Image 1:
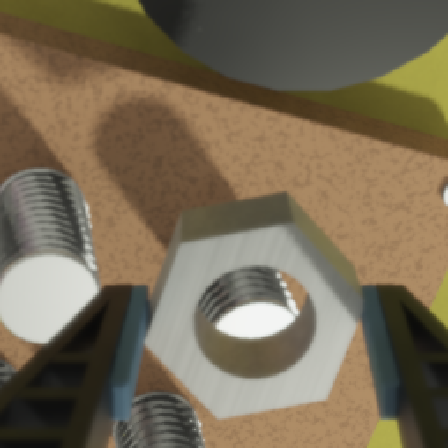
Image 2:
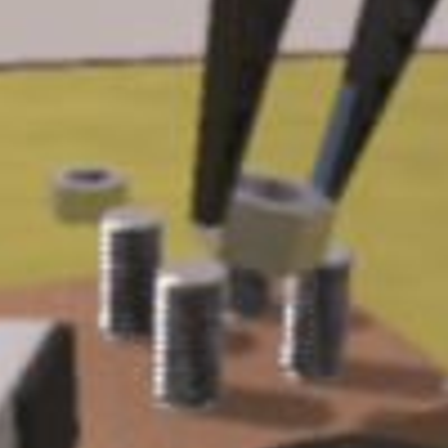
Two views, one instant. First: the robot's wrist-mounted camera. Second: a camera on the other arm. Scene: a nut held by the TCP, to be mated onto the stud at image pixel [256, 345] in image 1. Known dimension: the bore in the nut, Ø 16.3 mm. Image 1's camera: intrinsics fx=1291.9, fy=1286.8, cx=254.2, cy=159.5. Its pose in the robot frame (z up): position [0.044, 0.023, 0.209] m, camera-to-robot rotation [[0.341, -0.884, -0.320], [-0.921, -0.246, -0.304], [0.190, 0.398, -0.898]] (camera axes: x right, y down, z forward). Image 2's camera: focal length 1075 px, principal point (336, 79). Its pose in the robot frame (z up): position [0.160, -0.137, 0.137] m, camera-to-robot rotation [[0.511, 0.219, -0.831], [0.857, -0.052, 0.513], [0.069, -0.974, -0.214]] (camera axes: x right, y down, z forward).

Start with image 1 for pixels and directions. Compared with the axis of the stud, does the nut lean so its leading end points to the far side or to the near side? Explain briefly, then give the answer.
If it were straight, the nut would be seen about 31° from end-on
It's seen about 22° from end-on
Its rear end leans 31 - 22 = 9° to the near side, so its leading end points to the far side
Answer: Far side
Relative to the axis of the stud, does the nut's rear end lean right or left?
Left
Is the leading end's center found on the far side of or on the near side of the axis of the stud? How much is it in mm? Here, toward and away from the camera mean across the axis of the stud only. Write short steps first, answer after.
Image 1: leading end at (251, 284), stud at (256, 345)
Image 2: leading end at (255, 249), stud at (192, 269)
Let g be the gap along the axis, d the offset away from image 1's camera, and s the offset to the right in image 1
s ≈ 2.4 mm
In image 1 it looks -8.3 mm out along the axis: 0.56 g + 0.83 d - 0.01 s = -8.3
In image 2 it looks 4.5 mm out along the axis: 0.92 g + 0.18 d - 0.34 s = 4.5
Solving: g = 8.9 mm, d = -16.0 mm
Answer: Near side, 16.0 mm
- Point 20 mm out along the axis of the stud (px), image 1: (283, 420)
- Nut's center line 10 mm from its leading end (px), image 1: (253, 312)
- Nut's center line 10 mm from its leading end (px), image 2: (266, 205)
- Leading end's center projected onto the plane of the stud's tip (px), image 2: (252, 288)
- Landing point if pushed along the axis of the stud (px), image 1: (239, 255)
